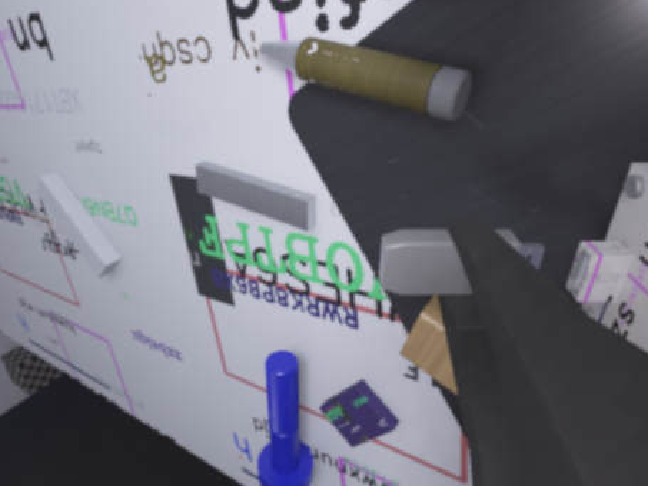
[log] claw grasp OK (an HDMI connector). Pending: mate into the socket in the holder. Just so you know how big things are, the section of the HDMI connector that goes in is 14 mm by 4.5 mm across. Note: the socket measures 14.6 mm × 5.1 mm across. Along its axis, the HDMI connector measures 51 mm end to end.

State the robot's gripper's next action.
Shift the HDMI connector 0.32 cm down in the image and 0.40 cm towards the camera. Then push it straight in.
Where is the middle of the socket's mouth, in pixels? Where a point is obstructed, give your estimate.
(578, 272)
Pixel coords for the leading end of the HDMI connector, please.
(537, 262)
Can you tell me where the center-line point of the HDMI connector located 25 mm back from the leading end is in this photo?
(461, 262)
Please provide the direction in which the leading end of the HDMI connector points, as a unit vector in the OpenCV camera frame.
[1.00, 0.00, 0.00]
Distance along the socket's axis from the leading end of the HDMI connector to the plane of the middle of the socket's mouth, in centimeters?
1.12 cm
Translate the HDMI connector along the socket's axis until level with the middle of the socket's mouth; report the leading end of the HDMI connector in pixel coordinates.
(571, 262)
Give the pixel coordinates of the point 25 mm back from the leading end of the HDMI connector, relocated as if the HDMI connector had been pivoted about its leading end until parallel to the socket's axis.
(461, 262)
